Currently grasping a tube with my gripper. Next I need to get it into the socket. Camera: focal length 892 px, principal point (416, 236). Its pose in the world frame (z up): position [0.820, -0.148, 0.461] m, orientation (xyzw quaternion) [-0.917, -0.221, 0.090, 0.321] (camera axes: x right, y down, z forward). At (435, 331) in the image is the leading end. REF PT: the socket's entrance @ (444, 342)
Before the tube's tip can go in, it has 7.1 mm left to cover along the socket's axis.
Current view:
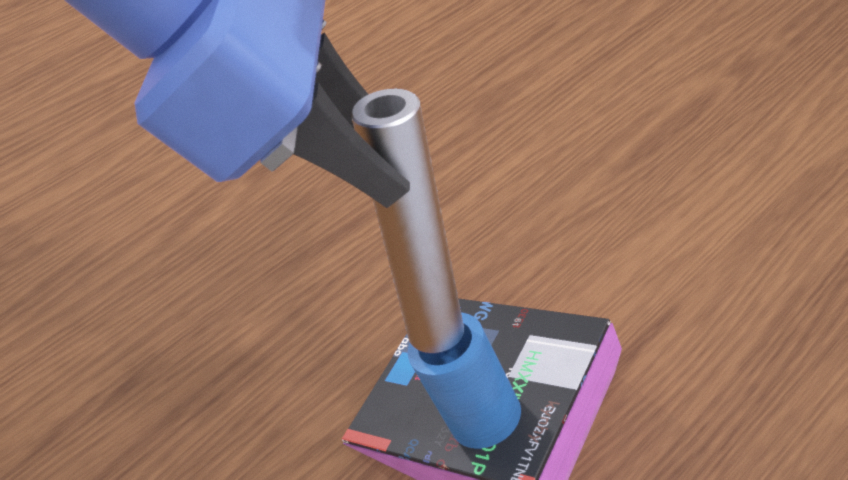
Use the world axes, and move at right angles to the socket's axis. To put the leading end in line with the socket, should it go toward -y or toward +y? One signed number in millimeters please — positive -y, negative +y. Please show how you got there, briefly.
Move to the right ≈ 1.2 mm, along [0.60, 0.76, 0.26]
Move further from the camera ≈ -2.4 mm, along [-0.70, 0.65, -0.30]
y: 1.2 × 0.76 + -2.4 × 0.65 = -0.6 mm
Answer: 0.6
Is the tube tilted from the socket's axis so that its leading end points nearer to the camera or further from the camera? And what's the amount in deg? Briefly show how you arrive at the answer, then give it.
If it were straight, the tube would be seen about 48° from end-on
It's seen about 44° from end-on
Its back end leans 48 - 44 = 4° nearer to the camera, so its leading end points further from the camera
Answer: further, 4°
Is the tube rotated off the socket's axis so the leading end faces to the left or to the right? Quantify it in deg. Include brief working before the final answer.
Leading end at (435, 331)
50 mm back along its center line: (418, 254)
If it were straight, that would be at (396, 259)
The difference has a component of 21.7 px to the right
At about 2.23 px/mm, that's 21.7 / 2.23 = 9.7 mm
Its back end leans asin(9.7 / 50) = 11° that way, so its leading end points to the left
Answer: left, 11°
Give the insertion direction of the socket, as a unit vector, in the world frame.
[0.39, 0.00, -0.92]
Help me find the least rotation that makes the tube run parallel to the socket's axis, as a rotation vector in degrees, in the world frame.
[5, -11, 2]
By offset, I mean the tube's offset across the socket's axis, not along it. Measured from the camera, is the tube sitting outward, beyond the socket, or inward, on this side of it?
Outward
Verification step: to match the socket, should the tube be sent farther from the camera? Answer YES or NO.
NO
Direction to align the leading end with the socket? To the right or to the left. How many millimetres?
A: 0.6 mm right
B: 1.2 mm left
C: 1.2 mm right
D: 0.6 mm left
C
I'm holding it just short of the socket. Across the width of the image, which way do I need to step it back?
To the right.
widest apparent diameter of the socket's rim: 57 px
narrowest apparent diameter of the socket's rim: 39 px
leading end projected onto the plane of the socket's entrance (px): (441, 340)
